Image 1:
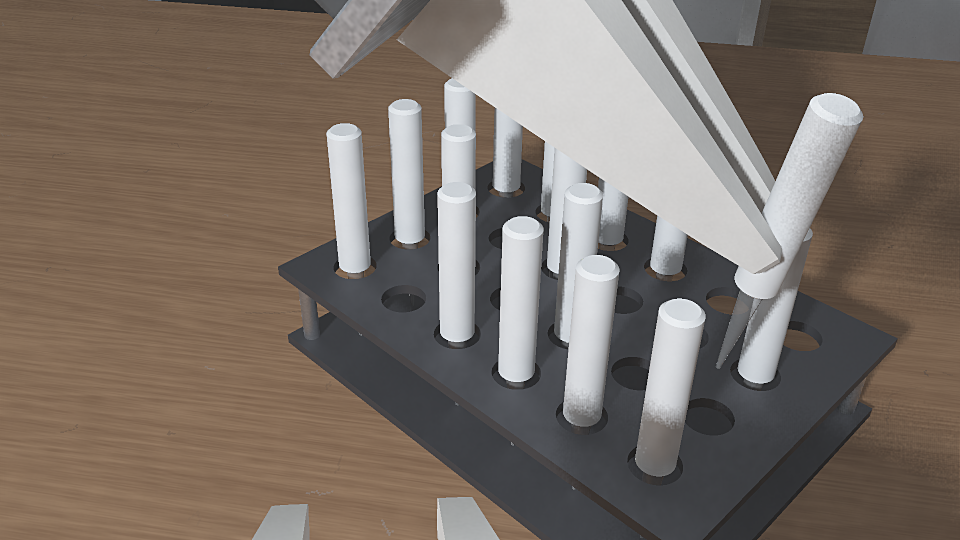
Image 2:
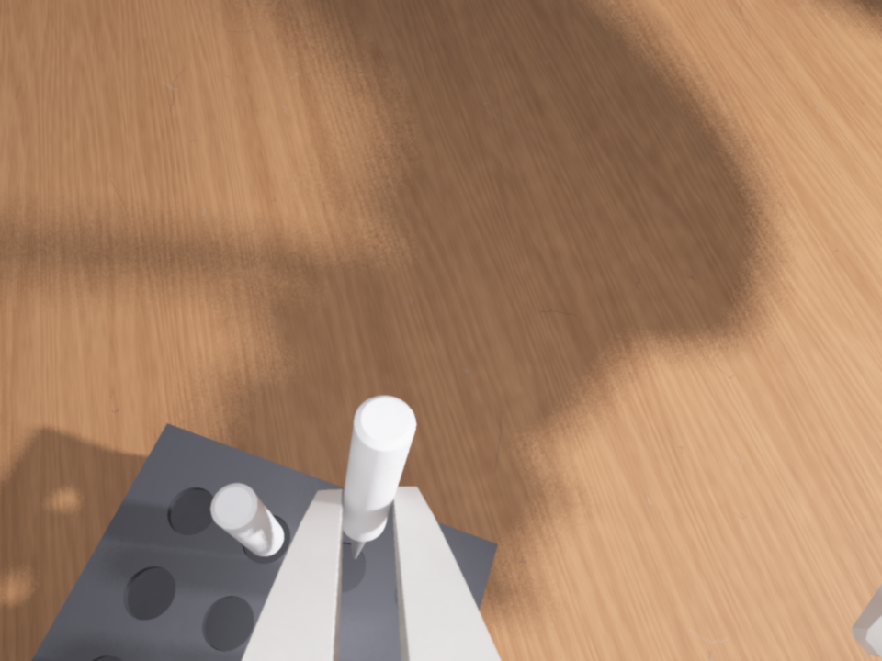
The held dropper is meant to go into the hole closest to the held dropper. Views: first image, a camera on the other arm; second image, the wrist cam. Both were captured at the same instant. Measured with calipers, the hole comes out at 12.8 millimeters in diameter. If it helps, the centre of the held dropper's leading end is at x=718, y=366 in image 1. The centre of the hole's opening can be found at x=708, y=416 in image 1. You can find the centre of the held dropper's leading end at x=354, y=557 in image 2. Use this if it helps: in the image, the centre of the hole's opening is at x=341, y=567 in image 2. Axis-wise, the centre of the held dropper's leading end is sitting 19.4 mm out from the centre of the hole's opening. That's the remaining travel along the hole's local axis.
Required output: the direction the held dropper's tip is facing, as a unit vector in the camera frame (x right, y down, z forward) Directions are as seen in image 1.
[-0.12, 0.71, 0.69]
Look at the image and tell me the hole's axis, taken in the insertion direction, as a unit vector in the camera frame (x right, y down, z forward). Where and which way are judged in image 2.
[-0.10, 0.45, 0.89]
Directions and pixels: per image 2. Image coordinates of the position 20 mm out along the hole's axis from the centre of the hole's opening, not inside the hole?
x=338, y=557
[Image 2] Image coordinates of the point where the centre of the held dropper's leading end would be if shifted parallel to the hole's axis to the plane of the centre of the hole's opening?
x=356, y=566
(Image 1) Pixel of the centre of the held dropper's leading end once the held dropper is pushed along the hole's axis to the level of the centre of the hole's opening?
x=704, y=426
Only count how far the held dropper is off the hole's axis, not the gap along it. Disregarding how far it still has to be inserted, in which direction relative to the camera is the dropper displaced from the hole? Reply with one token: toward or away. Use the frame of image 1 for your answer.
toward
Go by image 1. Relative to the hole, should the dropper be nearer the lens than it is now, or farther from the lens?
Farther
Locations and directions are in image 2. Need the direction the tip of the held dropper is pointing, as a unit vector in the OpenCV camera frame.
[-0.18, 0.58, 0.80]
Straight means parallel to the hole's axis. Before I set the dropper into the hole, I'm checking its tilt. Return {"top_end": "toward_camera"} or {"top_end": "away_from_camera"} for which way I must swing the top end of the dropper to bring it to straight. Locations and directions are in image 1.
{"top_end": "away_from_camera"}
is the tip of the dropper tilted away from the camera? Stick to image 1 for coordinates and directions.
yes
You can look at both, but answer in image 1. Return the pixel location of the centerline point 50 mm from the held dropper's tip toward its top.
x=794, y=200
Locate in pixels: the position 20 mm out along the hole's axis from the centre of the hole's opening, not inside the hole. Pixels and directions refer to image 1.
x=721, y=354
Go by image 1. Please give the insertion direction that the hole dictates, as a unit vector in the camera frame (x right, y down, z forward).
[-0.01, 0.81, 0.59]
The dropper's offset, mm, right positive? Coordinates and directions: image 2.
4 mm
